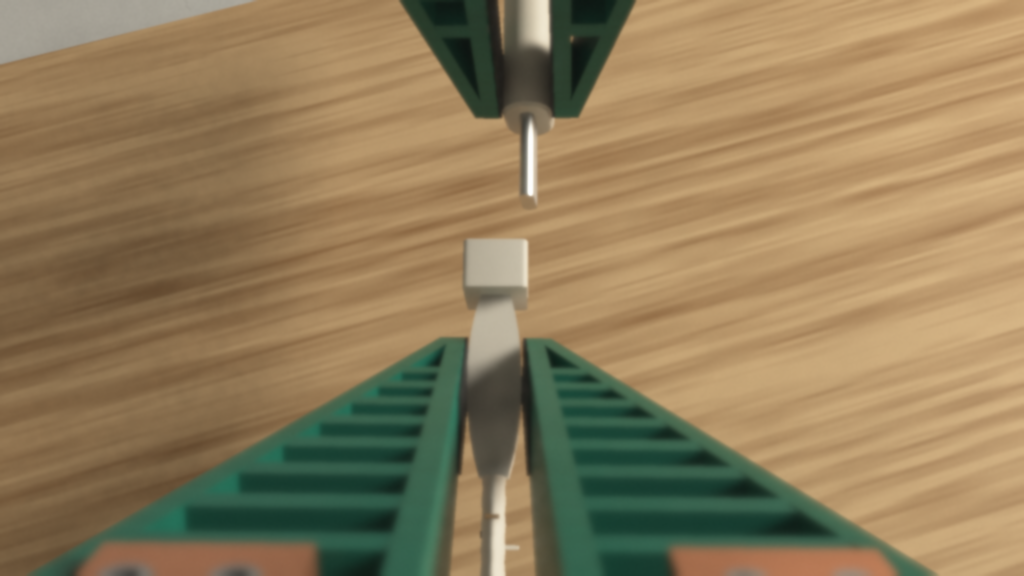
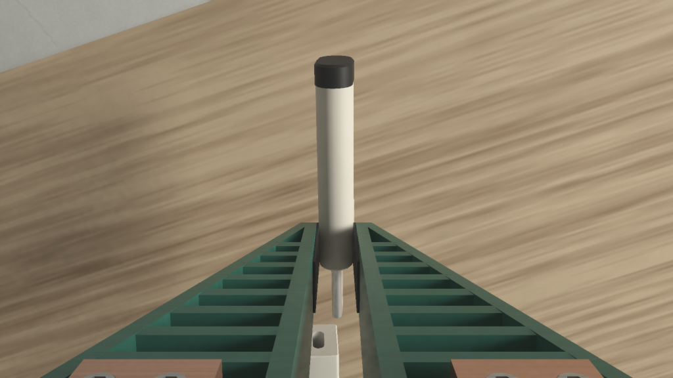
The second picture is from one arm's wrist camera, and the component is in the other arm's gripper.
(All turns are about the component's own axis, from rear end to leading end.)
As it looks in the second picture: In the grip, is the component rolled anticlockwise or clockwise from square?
Clockwise
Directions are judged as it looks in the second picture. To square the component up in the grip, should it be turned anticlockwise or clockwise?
Anticlockwise
